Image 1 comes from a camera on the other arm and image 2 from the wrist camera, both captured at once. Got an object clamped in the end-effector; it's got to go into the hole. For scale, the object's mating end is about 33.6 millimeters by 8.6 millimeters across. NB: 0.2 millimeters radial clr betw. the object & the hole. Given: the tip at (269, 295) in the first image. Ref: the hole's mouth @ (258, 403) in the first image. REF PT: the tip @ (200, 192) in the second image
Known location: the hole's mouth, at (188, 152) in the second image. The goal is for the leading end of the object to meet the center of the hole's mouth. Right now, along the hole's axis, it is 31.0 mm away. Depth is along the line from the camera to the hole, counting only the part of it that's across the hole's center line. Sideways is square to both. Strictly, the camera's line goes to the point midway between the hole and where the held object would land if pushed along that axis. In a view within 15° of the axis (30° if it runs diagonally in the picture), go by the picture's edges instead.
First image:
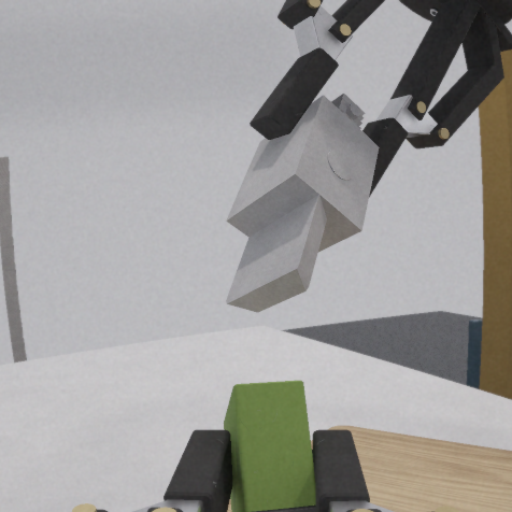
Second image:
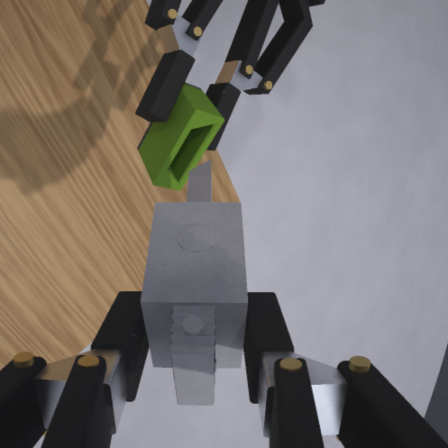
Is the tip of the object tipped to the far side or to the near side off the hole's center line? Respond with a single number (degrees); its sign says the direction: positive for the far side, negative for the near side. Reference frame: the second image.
13
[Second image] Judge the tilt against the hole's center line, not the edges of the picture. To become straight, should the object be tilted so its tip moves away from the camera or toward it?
It should be tilted so its tip moves toward the camera.
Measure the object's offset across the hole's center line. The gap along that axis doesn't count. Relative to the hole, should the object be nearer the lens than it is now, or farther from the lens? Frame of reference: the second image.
Farther
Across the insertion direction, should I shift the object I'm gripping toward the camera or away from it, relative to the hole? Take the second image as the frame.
I should shift it away from the camera.
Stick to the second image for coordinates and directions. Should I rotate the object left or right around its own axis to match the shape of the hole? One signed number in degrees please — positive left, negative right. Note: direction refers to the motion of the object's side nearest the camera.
-31
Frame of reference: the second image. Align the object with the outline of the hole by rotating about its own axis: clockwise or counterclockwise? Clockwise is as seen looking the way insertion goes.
clockwise
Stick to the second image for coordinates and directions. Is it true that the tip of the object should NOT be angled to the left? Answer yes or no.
no
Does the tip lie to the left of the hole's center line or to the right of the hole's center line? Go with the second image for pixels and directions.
left
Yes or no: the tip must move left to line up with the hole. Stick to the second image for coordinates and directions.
no
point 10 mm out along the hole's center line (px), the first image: (254, 367)
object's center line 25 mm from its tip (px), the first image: (290, 230)
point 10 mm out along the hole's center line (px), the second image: (195, 165)
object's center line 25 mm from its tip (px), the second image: (199, 235)
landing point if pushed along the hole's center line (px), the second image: (176, 149)
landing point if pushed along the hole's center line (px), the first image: (281, 402)
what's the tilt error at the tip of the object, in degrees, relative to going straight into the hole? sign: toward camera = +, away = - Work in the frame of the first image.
+10°
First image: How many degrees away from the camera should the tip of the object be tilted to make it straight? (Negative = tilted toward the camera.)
10°
